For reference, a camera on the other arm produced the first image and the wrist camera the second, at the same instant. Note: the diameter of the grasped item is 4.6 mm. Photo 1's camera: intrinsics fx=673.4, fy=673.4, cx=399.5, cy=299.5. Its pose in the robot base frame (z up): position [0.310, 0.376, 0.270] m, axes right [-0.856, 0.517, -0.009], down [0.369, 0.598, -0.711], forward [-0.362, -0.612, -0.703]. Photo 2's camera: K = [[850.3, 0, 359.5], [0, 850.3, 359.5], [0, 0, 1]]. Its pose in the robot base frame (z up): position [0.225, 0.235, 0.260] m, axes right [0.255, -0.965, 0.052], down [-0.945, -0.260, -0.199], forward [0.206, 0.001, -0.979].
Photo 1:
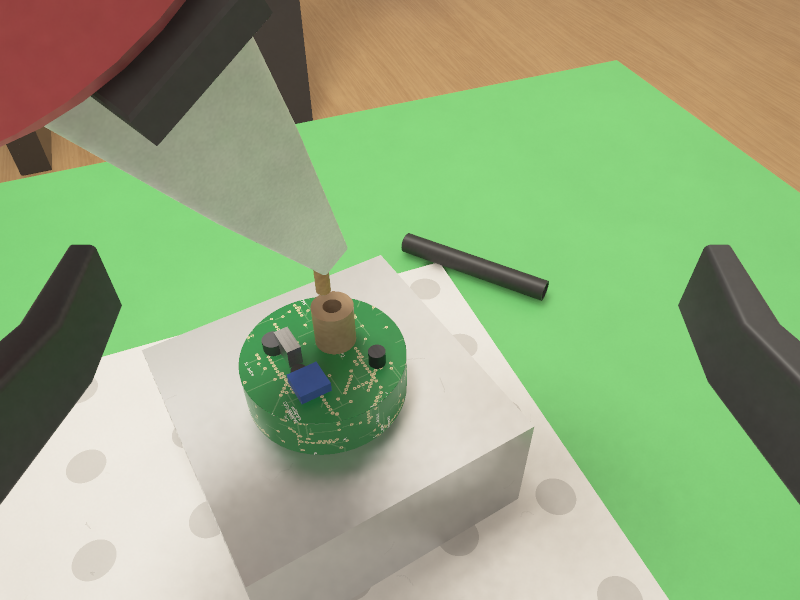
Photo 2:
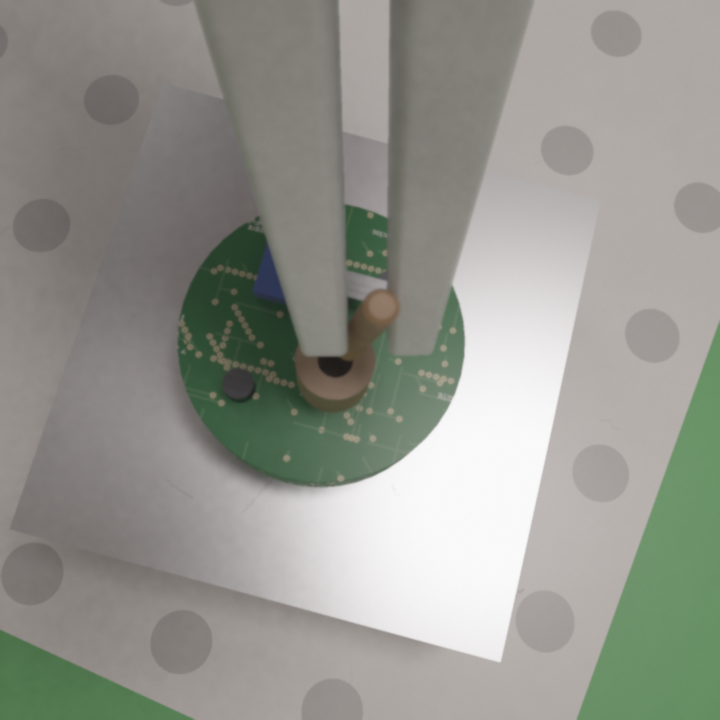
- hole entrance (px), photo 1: [332, 306]
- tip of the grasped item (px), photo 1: [323, 292]
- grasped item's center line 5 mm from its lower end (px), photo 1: [322, 279]
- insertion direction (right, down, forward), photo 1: [0.01, 0.71, 0.70]
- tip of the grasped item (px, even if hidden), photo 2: [348, 346]
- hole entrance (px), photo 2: [335, 360]
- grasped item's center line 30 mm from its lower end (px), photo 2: [378, 310]
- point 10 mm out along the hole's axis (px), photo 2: [337, 347]
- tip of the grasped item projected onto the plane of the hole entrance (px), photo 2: [347, 353]
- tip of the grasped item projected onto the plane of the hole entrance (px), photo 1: [325, 304]
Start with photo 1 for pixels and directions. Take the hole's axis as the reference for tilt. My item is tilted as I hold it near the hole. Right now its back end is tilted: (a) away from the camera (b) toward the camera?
a
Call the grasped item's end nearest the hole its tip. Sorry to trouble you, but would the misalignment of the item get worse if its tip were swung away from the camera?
No
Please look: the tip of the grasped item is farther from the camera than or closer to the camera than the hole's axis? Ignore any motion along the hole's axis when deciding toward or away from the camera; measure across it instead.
farther
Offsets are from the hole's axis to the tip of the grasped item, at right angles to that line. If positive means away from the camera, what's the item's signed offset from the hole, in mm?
+1 mm
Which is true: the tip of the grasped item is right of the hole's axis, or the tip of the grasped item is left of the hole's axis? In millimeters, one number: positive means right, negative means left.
-2
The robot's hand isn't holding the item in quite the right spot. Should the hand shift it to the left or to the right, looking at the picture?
It should shift it to the right.
